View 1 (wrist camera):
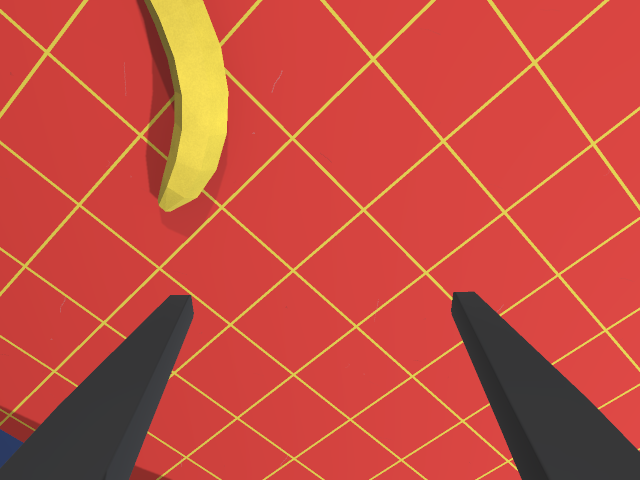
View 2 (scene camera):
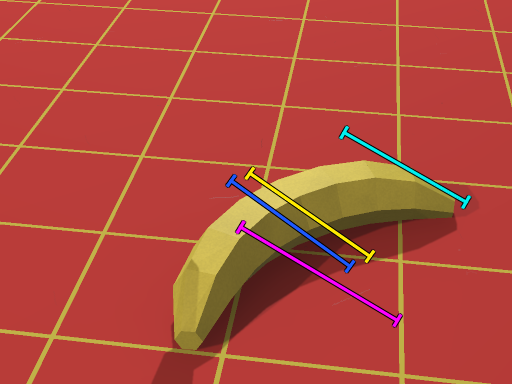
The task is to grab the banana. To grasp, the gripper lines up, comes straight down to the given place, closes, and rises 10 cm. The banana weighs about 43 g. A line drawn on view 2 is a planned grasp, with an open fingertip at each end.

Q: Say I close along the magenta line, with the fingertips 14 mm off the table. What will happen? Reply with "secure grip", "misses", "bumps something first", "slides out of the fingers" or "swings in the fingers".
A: bumps something first
